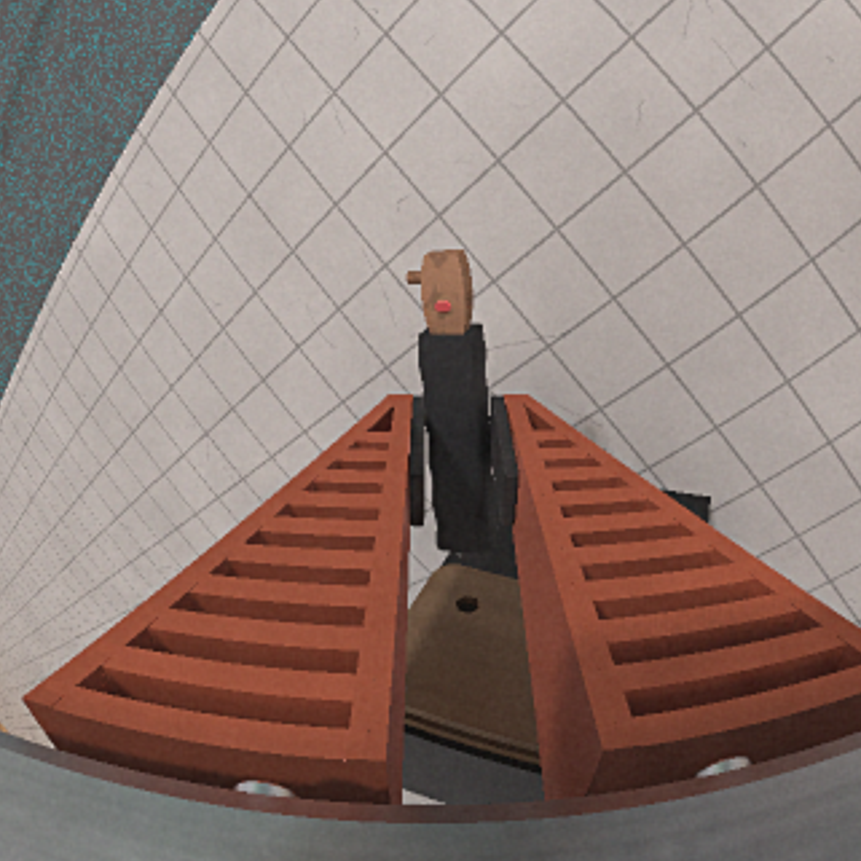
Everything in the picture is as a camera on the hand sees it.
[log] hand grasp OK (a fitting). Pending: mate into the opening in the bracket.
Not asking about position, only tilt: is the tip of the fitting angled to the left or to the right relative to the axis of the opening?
Right
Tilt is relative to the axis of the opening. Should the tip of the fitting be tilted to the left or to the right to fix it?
The tip should be tilted to the left.
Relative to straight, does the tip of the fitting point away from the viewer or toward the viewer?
toward
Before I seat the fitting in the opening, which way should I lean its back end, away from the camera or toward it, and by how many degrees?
Toward the camera, by 7 degrees.
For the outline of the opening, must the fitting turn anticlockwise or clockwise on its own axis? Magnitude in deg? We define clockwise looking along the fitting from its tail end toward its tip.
Hard to tell from this view: probably between 18° clockwise and 22° anticlockwise. A closer look or another angle would help.
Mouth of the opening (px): (467, 604)
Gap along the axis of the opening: 13.3 mm
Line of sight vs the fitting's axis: 55°
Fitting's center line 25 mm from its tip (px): (460, 450)
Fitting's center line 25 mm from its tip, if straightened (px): (473, 458)
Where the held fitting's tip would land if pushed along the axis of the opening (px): (466, 599)
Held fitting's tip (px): (468, 556)
